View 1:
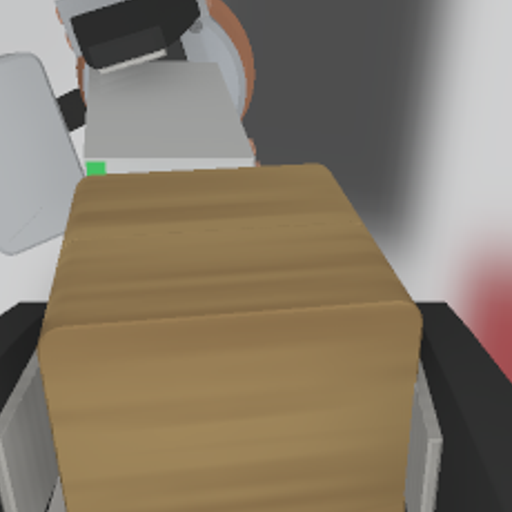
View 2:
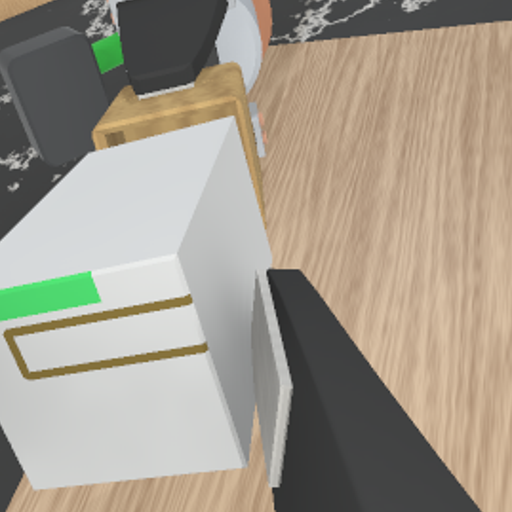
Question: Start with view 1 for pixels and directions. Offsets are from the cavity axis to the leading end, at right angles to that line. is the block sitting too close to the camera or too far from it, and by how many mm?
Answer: too far from the camera, 3.8 mm
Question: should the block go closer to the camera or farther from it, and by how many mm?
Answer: closer to the camera, 3.8 mm
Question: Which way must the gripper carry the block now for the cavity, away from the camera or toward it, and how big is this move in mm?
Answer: Toward the camera, 3.8 mm.
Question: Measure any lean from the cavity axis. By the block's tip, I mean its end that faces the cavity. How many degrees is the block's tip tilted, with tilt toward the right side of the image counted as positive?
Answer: 2°
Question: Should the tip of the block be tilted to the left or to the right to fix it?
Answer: The tip should be tilted to the left.
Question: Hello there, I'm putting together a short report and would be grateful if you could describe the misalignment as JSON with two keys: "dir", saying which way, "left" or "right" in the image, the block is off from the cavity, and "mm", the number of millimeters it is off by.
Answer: {"dir": "left", "mm": 6.0}
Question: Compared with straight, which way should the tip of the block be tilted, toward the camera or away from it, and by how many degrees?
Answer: Toward the camera, 5°
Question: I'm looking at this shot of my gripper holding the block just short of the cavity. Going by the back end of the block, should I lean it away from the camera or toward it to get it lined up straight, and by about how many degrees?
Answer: Away from the camera, 5°
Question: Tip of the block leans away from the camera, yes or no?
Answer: Yes
